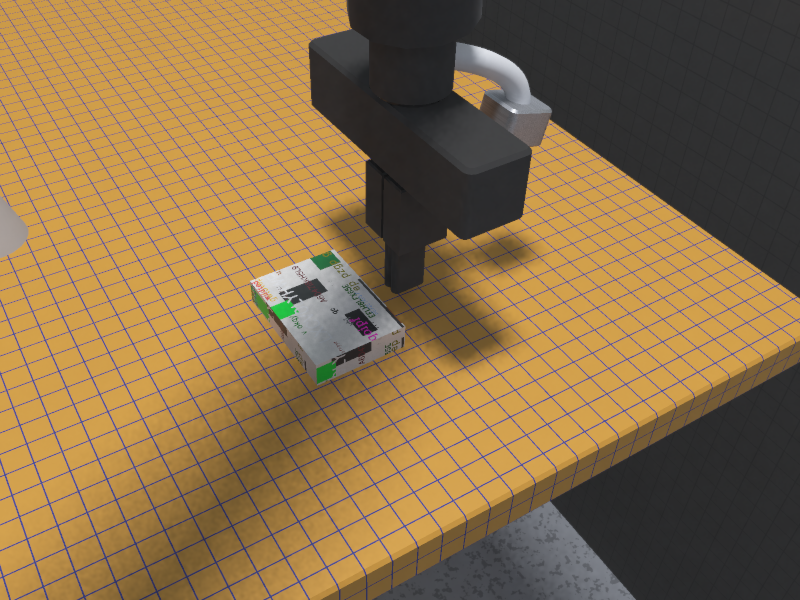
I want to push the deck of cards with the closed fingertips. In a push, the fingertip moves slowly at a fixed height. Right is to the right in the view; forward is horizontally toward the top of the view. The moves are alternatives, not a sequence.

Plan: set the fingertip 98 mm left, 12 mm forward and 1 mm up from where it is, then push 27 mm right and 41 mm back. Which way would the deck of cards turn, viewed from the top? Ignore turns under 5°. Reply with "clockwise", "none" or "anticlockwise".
anticlockwise

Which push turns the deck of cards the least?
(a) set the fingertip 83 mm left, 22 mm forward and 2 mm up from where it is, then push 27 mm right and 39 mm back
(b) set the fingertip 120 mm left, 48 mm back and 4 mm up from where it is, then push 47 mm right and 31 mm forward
(a)

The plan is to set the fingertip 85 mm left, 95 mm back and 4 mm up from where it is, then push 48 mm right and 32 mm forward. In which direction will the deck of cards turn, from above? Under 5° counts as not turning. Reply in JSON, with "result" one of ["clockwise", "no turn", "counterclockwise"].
{"result": "counterclockwise"}

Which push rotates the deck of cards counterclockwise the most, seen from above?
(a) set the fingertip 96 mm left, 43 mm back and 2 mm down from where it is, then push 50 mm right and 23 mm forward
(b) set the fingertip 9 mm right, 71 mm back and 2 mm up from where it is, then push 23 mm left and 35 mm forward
(b)

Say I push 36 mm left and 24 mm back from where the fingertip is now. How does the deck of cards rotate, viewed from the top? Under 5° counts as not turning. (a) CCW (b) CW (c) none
c

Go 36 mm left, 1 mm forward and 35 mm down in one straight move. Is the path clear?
No

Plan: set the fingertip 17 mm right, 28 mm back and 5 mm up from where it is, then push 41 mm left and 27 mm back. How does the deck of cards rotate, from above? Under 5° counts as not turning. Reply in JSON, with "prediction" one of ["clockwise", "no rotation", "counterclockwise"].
{"prediction": "clockwise"}

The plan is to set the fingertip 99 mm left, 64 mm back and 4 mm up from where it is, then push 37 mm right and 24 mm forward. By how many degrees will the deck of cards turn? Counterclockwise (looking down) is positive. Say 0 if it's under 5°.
0

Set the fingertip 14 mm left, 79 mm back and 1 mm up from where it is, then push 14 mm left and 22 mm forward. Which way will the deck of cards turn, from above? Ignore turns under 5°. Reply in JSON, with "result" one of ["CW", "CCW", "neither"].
{"result": "neither"}

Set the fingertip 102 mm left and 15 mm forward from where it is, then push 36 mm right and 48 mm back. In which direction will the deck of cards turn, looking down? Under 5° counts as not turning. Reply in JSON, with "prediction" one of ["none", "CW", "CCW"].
{"prediction": "CCW"}
